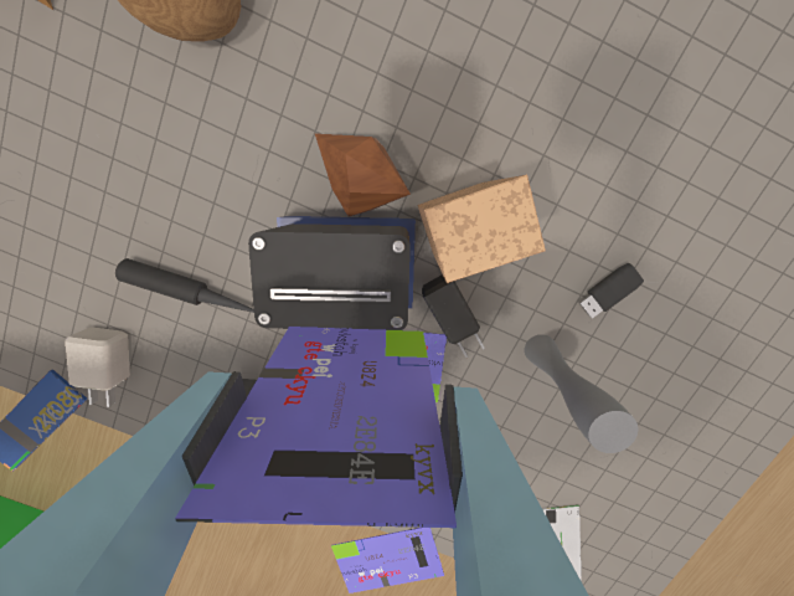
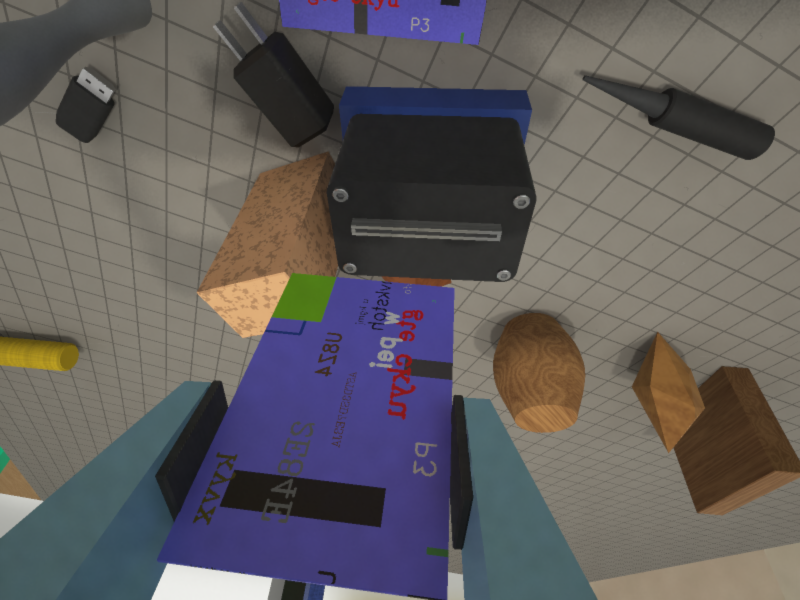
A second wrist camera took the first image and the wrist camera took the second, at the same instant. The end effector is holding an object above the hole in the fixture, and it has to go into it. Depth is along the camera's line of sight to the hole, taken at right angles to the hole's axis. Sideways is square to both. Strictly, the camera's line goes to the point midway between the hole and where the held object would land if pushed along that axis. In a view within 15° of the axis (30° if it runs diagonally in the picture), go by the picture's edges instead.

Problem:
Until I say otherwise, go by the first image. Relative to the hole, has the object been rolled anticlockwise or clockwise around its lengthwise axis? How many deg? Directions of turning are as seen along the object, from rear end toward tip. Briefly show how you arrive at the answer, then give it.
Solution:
Across its tip, its midline runs from [292, 327] to [419, 332]
Matched to the hole, that would run from [293, 328] to [419, 330]
So it's rolled about 2° clockwise
=> 2° clockwise
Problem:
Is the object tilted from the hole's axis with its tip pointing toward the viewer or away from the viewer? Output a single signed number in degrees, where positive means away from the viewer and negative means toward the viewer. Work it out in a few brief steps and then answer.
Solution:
Tip at [356, 329]
50 mm back along its center line: [340, 407]
If it were straight, that would be at [334, 391]
The difference has a component of 11.8 px away from the viewer
At about 3.22 px/mm, that's 11.8 / 3.22 = 3.7 mm
Its rear end leans asin(3.7 / 50) = 4° that way, so its tip points toward the viewer
=> -4
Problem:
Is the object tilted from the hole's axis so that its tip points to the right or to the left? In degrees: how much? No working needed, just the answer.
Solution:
5° left
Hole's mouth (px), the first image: [330, 295]
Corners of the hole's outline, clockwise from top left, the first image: [275, 292], [386, 295], [386, 298], [275, 295]
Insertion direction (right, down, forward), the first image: [0.02, -0.26, 0.97]
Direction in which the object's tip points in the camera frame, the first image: [-0.01, -0.36, 0.93]
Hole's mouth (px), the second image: [425, 233]
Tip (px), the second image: [372, 280]
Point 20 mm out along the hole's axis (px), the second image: [423, 269]
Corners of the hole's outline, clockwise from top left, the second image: [356, 228], [495, 234], [495, 238], [356, 232]
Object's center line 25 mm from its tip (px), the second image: [358, 336]
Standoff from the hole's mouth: 32.3 mm
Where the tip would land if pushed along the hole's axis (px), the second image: [382, 220]
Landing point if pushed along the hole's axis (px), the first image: [364, 307]
